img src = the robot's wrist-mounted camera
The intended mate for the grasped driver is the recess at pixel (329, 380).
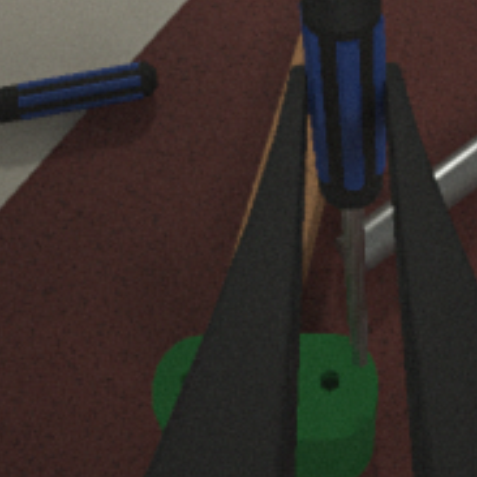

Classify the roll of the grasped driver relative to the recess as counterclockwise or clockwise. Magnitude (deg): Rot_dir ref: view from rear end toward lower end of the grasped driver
Unclear from this view: probably between 8° clockwise and 26° counterclockwise. I'd look again from closer, or from another side.
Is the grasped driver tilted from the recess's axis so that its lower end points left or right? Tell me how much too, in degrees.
Right, 2°
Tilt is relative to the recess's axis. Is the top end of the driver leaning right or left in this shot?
Left.
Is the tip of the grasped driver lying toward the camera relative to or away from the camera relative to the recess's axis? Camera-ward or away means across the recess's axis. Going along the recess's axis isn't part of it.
Away
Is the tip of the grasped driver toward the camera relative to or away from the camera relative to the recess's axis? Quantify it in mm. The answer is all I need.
Away, 2.4 mm
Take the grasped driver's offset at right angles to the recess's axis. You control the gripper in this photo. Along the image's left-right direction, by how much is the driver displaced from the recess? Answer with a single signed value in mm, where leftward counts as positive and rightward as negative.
-6.8 mm
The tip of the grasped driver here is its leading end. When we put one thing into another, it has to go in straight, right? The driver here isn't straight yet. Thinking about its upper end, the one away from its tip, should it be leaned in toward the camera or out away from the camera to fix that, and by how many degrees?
In toward the camera, 2 degrees.
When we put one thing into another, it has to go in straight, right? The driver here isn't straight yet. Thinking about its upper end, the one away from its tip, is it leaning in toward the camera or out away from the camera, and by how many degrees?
Out away from the camera, 2 degrees.
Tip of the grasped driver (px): (360, 359)
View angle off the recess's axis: 19°
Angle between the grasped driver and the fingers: 69°
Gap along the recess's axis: 5.9 mm
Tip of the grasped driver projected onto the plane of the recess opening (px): (359, 369)
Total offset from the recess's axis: 7.2 mm
